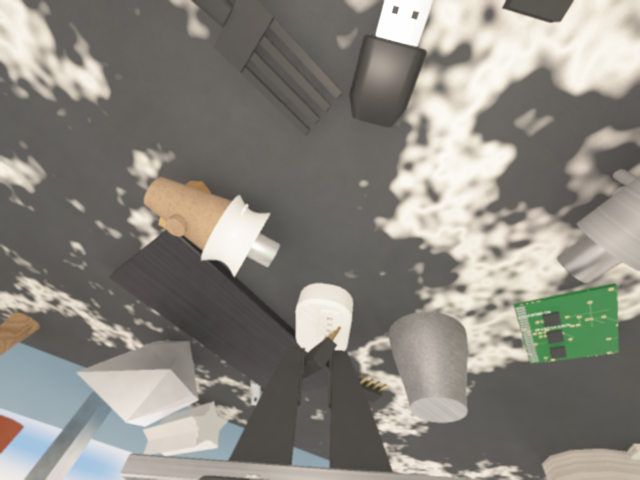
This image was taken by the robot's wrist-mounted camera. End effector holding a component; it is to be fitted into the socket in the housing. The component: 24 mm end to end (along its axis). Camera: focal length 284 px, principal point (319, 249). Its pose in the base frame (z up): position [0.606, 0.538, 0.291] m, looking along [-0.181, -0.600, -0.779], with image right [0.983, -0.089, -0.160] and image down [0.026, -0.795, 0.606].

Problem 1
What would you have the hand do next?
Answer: Tilt the component's rear end 21° right, pivoting on its leading end. Turn it 26° counterclockwise, as seen from its rear end. Shift the component 2.3 mm left. Then push it straight in.

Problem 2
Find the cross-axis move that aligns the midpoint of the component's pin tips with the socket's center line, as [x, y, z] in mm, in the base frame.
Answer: [-2.2, 0.9, 0.0]

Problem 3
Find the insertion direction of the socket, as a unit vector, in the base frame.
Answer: [0.00, 0.00, -1.00]

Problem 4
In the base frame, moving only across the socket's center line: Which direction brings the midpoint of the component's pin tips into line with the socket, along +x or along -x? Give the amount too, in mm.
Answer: -x, 2.2 mm

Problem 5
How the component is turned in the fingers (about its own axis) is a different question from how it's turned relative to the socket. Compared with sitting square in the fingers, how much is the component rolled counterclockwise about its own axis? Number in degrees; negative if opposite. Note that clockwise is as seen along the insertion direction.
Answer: -26

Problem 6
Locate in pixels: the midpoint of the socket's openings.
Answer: (328, 328)

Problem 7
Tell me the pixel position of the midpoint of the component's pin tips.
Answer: (332, 332)

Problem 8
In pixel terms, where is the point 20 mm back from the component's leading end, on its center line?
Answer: (312, 362)

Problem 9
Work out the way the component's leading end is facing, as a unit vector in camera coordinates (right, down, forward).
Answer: [0.51, -0.51, 0.69]

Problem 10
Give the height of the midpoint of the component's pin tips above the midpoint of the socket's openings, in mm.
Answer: 1.7 mm

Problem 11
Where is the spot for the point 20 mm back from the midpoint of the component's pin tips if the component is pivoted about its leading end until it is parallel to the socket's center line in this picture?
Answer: (327, 368)

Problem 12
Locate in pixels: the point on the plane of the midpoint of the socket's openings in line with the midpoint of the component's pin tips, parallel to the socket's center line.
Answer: (333, 329)

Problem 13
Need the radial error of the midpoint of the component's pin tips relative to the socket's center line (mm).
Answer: 2.4 mm
